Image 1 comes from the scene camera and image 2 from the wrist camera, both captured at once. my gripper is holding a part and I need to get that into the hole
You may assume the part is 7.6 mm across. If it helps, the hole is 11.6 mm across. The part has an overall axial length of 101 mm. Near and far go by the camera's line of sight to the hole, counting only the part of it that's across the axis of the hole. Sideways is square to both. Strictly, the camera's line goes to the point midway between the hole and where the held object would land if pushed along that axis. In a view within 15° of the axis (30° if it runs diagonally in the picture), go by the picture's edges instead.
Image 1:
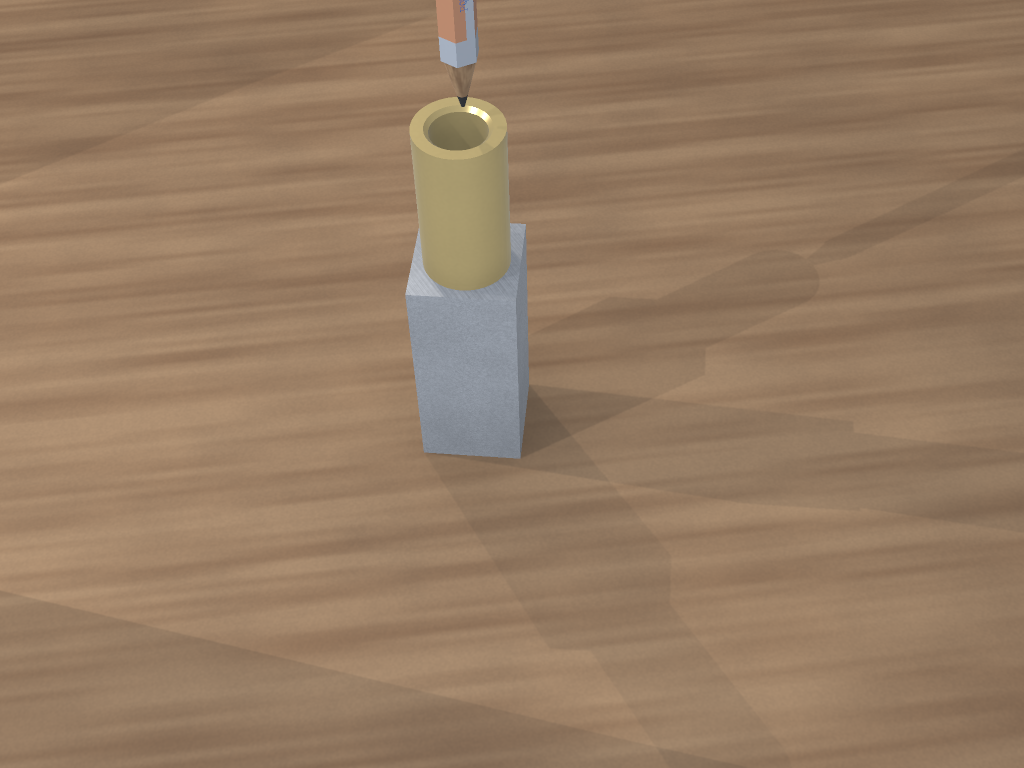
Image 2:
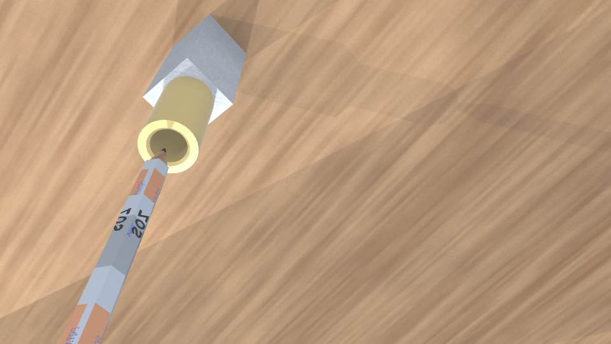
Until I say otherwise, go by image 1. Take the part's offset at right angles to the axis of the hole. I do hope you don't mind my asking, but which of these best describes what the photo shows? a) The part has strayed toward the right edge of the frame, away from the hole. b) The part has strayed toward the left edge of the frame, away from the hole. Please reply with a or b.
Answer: a
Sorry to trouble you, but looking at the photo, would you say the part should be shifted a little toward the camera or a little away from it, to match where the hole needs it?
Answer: toward
